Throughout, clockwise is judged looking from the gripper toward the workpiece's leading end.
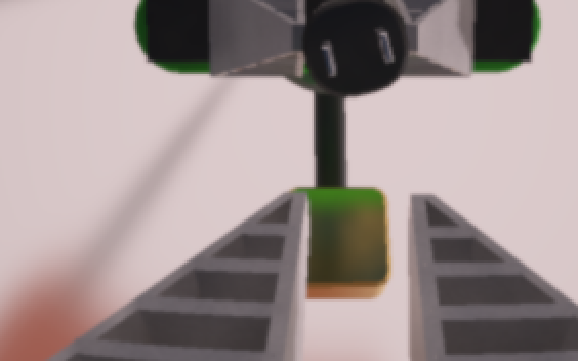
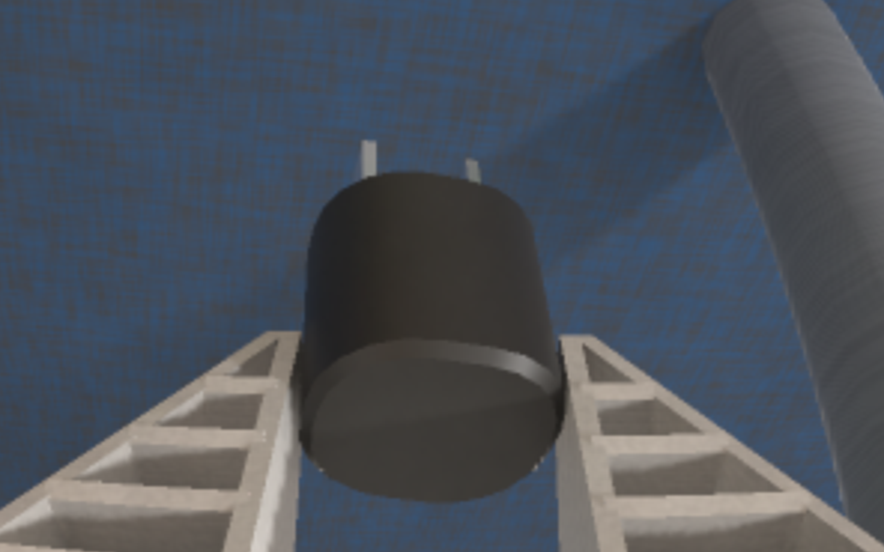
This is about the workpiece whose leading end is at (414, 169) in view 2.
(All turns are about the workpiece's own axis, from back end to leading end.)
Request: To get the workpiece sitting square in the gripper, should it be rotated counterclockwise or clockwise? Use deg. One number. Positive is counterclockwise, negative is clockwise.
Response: 14
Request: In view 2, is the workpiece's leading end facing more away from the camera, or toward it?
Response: away
